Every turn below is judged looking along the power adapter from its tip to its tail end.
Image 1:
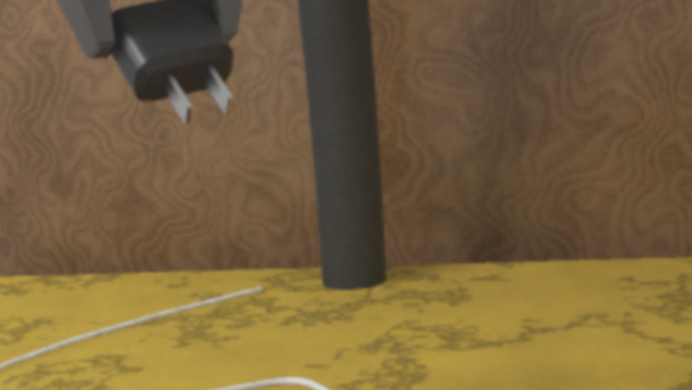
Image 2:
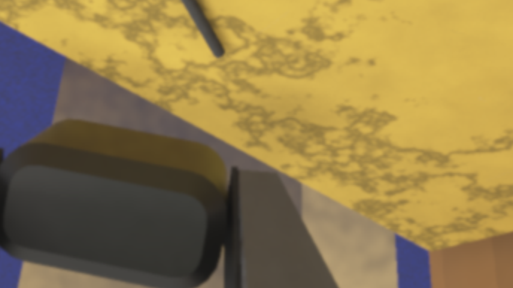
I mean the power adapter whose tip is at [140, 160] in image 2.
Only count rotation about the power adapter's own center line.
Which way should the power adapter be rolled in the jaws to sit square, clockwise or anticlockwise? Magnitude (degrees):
6° clockwise
